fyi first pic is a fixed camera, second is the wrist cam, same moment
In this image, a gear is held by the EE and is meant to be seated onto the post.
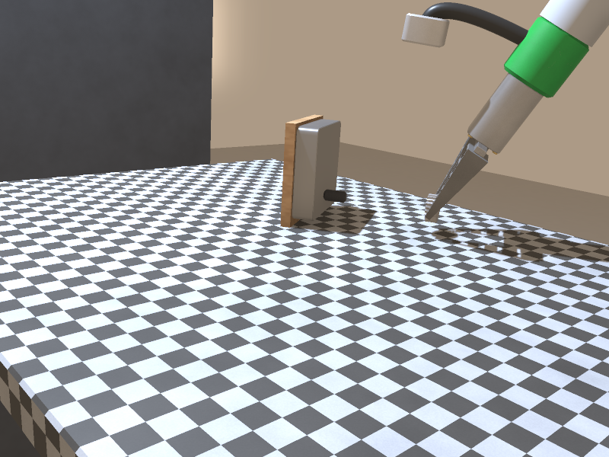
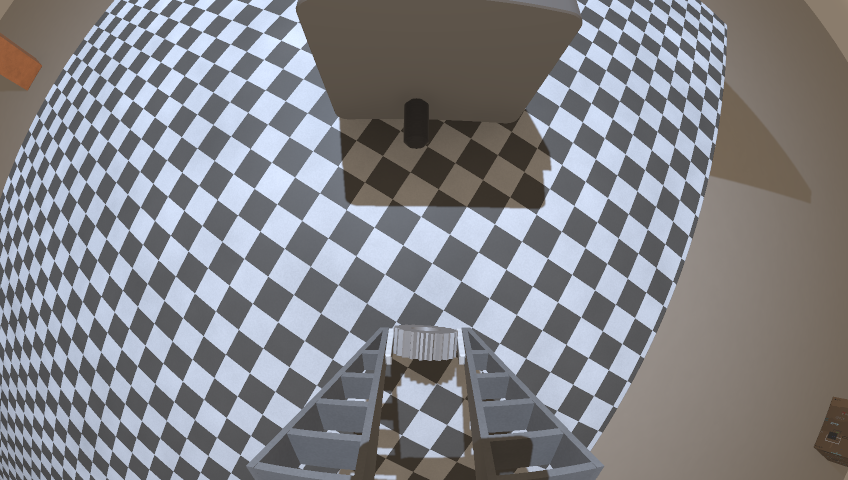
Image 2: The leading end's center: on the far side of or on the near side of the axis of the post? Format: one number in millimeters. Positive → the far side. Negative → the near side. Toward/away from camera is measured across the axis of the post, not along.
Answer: 1

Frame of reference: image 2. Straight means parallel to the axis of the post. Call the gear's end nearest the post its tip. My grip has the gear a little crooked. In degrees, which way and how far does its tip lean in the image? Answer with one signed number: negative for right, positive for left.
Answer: -4°

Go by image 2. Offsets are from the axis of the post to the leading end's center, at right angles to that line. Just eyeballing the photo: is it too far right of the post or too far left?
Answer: It's too far right.

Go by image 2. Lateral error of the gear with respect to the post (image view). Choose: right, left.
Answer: Right

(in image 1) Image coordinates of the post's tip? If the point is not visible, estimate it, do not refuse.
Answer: (346, 197)

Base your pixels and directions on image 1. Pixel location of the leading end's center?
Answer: (427, 207)

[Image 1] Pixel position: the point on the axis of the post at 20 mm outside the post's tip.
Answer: (366, 199)

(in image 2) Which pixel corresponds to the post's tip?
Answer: (416, 145)

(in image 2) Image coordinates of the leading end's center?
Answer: (426, 328)

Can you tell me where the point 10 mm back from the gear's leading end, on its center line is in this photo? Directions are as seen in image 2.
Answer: (424, 352)

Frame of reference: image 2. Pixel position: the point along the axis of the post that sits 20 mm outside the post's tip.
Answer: (415, 189)

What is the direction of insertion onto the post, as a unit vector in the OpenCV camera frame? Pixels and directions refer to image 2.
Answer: [0.00, -0.99, 0.11]

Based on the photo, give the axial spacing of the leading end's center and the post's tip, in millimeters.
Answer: 79 mm

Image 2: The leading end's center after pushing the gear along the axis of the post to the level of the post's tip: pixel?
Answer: (426, 147)

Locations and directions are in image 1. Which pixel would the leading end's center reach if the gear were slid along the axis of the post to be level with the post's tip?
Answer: (346, 197)

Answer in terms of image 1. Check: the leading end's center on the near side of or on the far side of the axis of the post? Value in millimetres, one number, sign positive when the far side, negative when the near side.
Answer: 5
